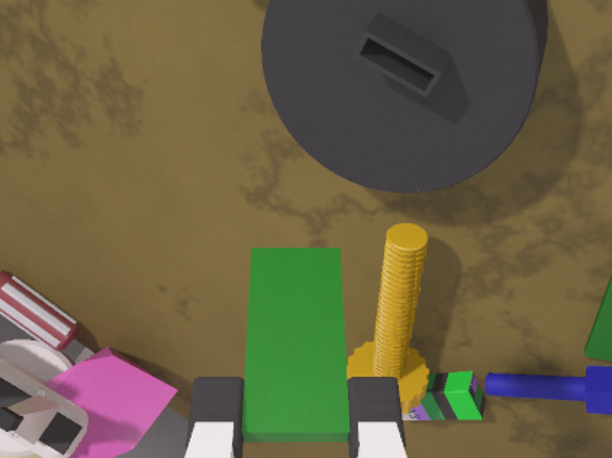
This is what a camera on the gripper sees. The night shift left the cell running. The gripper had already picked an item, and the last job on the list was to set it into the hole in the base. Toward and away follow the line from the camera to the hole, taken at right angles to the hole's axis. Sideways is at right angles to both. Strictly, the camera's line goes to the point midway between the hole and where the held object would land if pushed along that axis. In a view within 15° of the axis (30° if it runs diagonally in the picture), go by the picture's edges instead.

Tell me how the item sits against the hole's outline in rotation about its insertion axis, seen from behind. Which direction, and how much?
Counterclockwise, 19.3 degrees
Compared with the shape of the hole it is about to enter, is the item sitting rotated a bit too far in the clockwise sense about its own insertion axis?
No
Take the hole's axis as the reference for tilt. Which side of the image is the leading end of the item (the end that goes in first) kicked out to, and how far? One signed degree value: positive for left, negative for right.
21.6°
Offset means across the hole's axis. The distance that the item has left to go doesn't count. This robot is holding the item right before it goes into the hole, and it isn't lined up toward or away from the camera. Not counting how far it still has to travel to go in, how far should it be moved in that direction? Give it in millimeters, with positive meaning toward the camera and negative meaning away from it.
+17.3 mm
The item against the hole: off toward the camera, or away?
away
